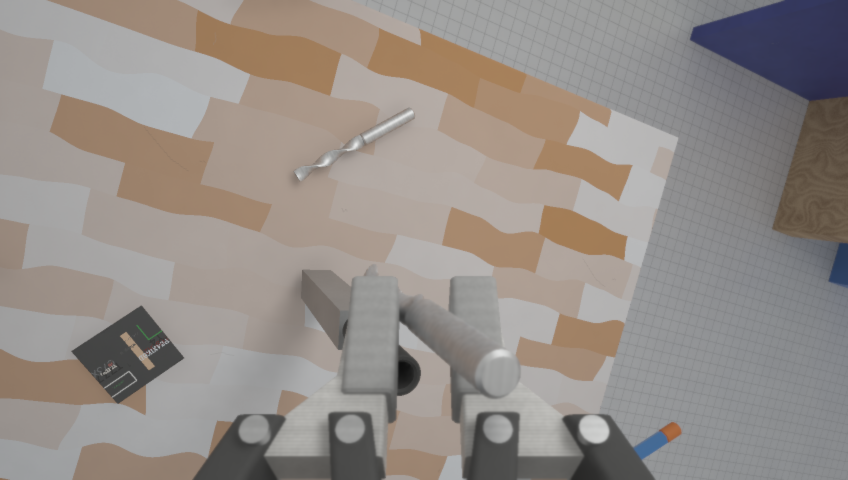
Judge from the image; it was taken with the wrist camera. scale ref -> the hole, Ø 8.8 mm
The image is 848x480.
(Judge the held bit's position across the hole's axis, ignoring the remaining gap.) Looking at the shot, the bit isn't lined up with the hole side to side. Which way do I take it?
Right
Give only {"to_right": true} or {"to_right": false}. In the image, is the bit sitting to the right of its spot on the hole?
{"to_right": false}
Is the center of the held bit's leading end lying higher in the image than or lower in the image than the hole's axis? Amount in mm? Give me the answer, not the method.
Higher, 35.7 mm
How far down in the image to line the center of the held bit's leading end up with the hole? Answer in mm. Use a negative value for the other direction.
35.7
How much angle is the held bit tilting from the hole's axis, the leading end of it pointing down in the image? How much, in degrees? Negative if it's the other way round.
-1
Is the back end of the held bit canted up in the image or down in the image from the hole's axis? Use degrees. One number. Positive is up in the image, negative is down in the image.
-1
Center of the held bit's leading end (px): (369, 276)
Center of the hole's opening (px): (401, 376)
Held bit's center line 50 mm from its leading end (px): (438, 328)
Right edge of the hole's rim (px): (414, 374)
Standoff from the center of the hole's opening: 20.2 mm
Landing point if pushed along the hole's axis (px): (351, 264)
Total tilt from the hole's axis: 1 degree
